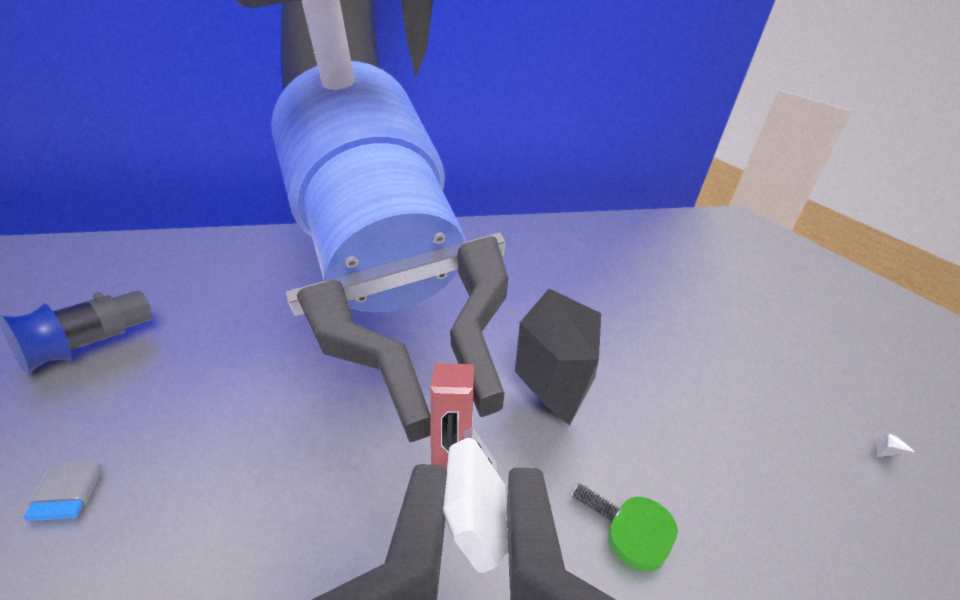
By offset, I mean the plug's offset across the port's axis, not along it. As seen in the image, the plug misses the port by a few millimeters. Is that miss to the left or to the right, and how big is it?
To the right, 8.7 mm
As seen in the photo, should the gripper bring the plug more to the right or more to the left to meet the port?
It should bring it more to the left.
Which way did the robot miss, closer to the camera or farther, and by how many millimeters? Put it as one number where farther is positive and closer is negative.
-2.3 mm
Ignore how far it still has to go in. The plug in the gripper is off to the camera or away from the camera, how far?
To the camera, 2.3 mm.
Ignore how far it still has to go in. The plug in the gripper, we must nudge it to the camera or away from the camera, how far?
Away from the camera, 2.3 mm.
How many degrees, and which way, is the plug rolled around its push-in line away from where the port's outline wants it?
31° counterclockwise.
